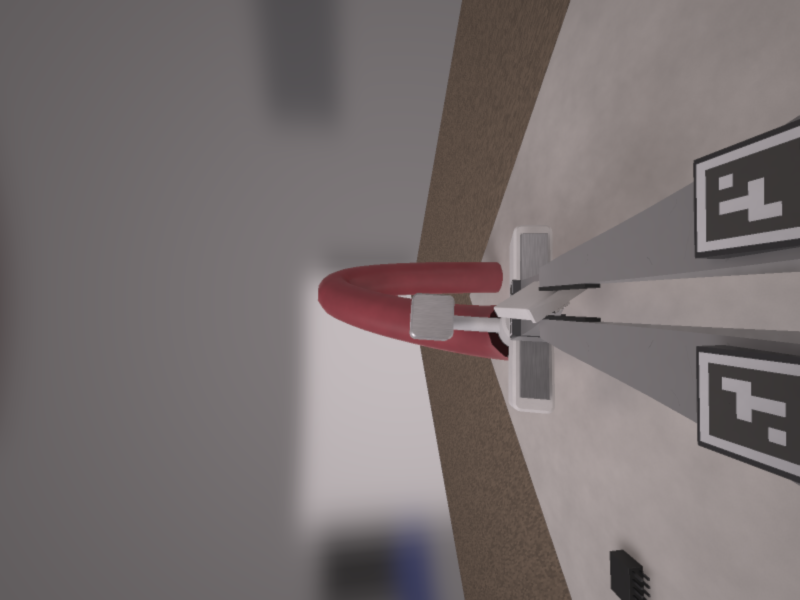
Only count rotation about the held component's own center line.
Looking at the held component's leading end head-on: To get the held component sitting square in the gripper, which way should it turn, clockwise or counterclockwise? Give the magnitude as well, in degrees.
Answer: 30° counterclockwise
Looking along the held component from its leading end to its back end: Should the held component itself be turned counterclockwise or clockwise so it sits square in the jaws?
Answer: Counterclockwise
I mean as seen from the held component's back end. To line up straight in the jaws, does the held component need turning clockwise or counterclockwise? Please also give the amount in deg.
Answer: 30° clockwise
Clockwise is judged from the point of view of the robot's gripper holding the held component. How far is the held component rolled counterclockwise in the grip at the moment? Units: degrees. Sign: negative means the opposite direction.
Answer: 30
